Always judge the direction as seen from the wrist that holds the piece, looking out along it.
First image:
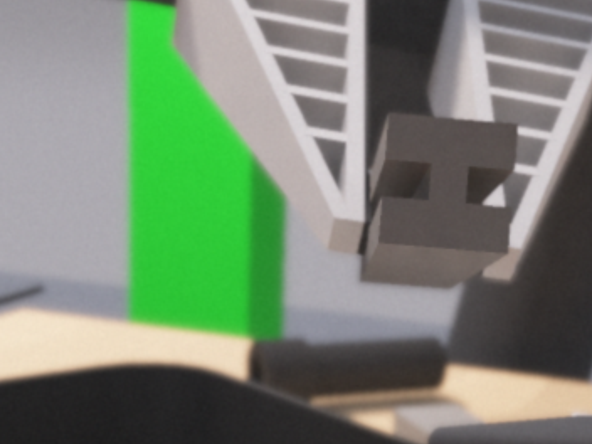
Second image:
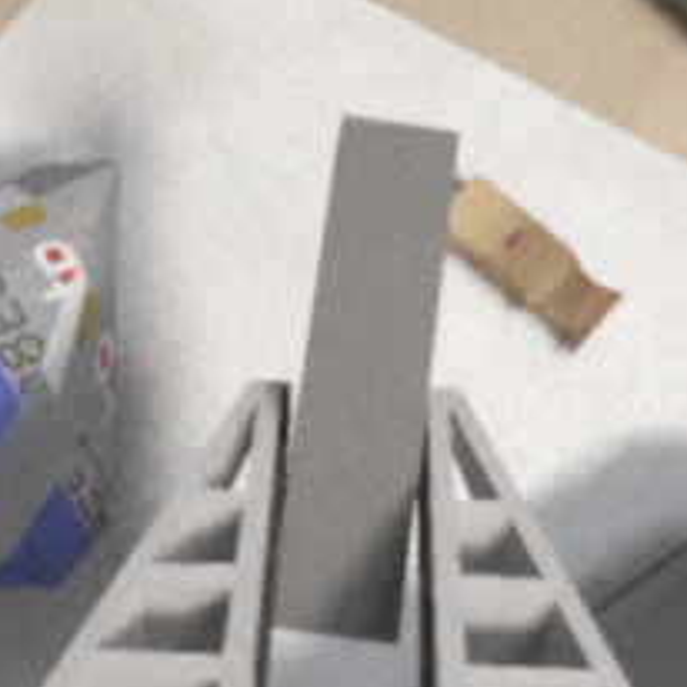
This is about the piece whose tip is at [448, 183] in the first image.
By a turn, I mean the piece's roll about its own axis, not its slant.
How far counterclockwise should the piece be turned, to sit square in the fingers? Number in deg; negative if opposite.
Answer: +4.1
